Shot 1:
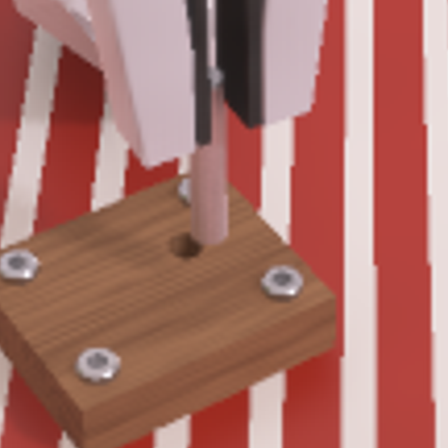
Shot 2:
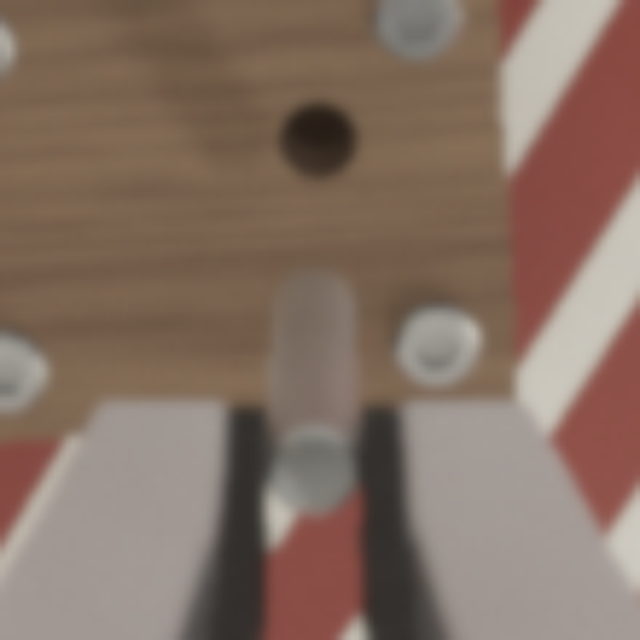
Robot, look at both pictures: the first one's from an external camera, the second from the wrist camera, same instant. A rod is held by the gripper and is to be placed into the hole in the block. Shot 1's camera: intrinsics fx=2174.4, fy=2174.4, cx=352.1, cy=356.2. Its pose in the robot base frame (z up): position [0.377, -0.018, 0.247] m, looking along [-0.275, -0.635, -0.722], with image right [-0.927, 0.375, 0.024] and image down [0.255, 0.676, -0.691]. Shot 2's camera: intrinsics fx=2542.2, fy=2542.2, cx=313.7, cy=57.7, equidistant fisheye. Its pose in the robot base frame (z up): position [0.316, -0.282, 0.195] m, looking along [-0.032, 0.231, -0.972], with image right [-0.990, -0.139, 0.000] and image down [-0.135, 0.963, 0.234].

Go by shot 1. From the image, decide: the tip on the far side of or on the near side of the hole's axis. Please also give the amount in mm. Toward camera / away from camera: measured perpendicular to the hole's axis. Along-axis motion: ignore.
7.7 mm to the near side

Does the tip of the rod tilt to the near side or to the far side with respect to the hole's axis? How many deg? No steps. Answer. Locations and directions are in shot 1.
0 deg
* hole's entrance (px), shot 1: (185, 245)
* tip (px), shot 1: (209, 234)
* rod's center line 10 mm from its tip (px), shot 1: (207, 180)
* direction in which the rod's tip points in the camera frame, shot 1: [-0.02, 0.69, 0.72]
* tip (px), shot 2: (314, 305)
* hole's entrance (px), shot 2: (318, 140)
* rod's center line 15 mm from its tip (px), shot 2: (314, 388)
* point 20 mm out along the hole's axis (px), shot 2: (318, 229)
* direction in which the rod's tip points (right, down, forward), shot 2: [0.00, -0.23, 0.97]
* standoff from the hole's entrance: 9.4 mm
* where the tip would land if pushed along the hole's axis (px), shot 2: (314, 260)
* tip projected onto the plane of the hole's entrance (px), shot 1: (211, 282)
